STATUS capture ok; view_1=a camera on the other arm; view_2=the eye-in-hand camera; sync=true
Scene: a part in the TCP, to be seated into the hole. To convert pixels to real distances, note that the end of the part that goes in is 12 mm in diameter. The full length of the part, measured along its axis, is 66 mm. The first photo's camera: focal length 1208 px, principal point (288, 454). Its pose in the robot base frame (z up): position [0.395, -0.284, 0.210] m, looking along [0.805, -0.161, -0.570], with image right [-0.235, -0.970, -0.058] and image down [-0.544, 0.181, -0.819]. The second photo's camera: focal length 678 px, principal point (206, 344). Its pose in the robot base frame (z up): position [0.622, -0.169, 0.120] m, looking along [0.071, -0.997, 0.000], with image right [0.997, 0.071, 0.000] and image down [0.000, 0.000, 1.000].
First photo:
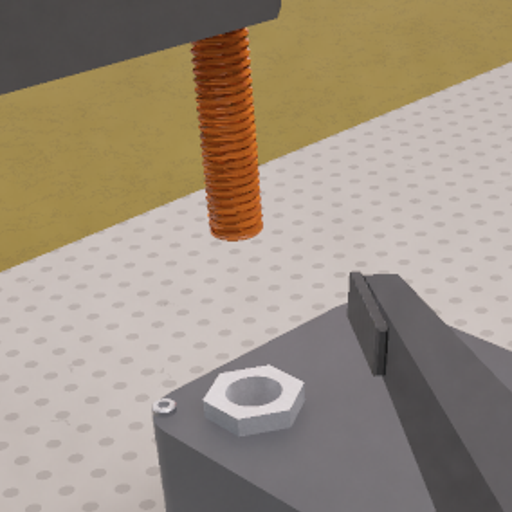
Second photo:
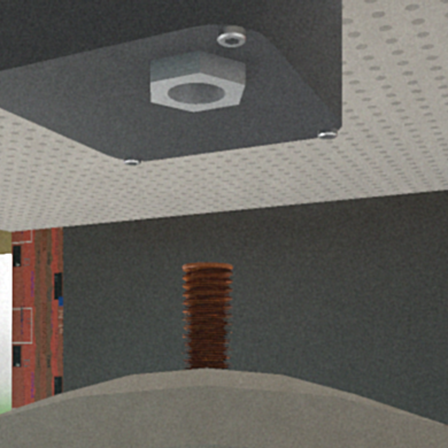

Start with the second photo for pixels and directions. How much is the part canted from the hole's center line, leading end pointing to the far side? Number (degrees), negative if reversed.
0
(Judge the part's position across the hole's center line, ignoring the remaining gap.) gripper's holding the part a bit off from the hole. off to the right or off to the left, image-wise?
to the right
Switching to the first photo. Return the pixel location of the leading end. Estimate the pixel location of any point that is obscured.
(236, 230)
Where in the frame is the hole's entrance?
(253, 391)
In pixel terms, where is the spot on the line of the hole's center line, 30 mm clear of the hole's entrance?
(243, 274)
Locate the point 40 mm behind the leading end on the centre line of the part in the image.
(219, 42)
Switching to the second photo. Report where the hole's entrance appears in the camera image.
(196, 93)
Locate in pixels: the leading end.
(207, 265)
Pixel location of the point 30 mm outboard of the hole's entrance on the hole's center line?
(196, 224)
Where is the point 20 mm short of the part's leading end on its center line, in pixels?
(207, 352)
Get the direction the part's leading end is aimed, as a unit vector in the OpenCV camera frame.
[0.00, -1.00, 0.00]
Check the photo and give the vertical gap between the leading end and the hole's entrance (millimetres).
39.3 mm
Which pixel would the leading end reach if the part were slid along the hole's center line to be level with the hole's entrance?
(207, 93)
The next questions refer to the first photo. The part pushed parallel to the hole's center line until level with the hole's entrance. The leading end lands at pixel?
(250, 385)
